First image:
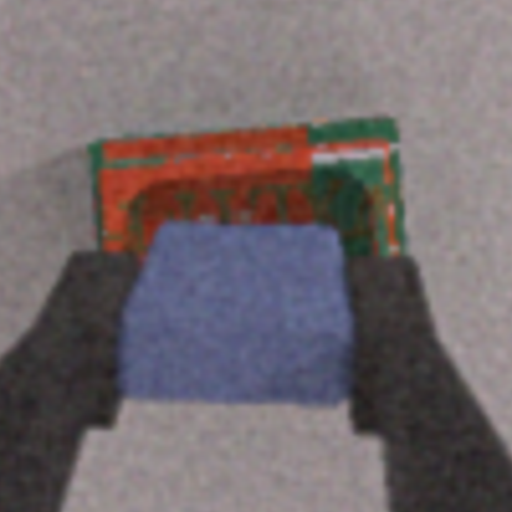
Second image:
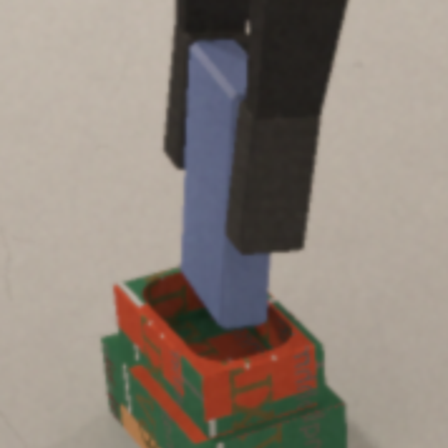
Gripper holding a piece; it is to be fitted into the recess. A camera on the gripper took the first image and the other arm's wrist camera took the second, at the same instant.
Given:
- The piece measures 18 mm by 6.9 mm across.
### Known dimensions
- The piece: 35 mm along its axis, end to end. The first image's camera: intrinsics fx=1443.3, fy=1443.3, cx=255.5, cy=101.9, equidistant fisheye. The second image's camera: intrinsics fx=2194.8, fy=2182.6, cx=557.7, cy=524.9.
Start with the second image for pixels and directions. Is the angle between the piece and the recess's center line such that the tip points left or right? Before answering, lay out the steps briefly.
Tip at (222, 298)
30 mm back along its center line: (233, 100)
If it were straight, that would be at (207, 101)
The difference has a component of 26.7 px right
At about 7.69 px/mm, that's 26.7 / 7.69 = 3.5 mm
Its tail end leans asin(3.5 / 30) = 7° that way, so its tip points left
Answer: Left

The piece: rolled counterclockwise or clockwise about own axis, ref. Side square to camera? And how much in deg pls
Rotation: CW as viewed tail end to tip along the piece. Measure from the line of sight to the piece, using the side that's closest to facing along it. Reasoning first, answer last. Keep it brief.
Across its tip, its midline runs from (204, 300) to (240, 296)
Square to the camera, that would run from (203, 296) to (241, 299)
So it's rolled about 21° counterclockwise
Answer: Counterclockwise, 21°

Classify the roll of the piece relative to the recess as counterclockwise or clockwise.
Clockwise

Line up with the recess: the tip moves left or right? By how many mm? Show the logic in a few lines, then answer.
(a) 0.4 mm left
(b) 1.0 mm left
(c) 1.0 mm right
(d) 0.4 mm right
Tip at (222, 298), recess at (216, 312)
Gap along the axis ≈ 2.2 mm
Pushed straight in, it lands at (223, 311)
Its miss has a component of 7.4 px right
Scale that way ≈ 7.23 px/mm
Offset = 7.4 / 7.23 = 1.0 mm
Answer: b
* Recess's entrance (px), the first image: (250, 244)
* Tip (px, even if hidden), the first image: (246, 257)
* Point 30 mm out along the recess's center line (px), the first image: (250, 287)
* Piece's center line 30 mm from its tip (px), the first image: (236, 345)
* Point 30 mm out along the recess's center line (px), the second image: (200, 117)
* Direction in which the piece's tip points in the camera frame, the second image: [-0.14, 0.81, 0.57]
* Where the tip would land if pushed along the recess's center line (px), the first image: (246, 254)
